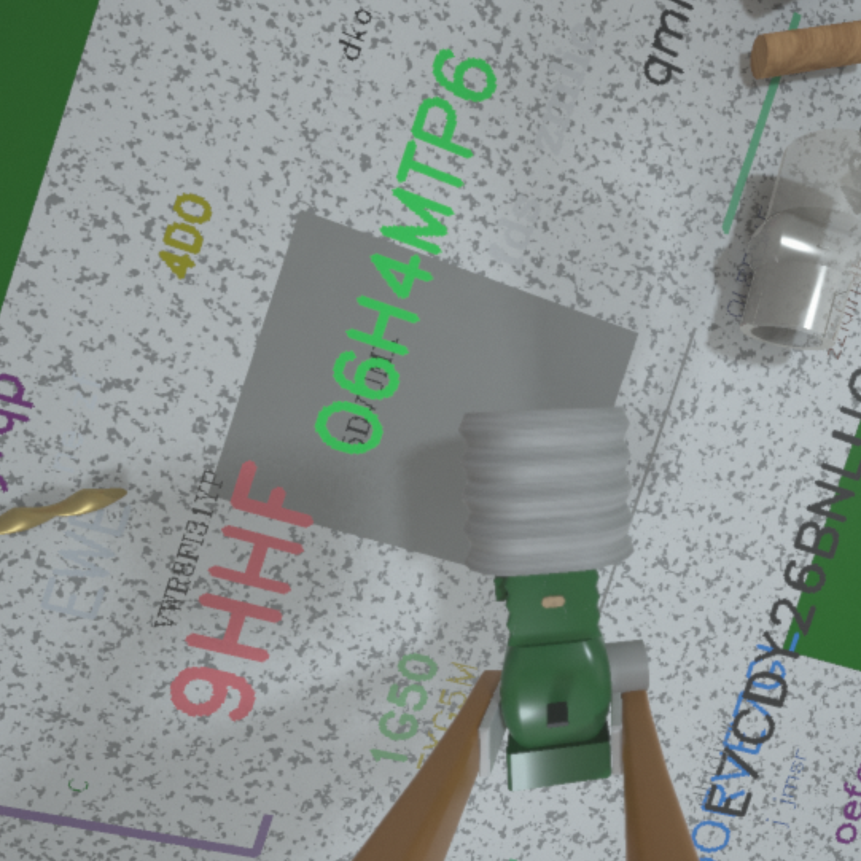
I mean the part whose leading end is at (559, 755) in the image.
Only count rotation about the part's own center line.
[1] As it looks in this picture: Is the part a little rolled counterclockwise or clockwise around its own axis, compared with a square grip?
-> counterclockwise
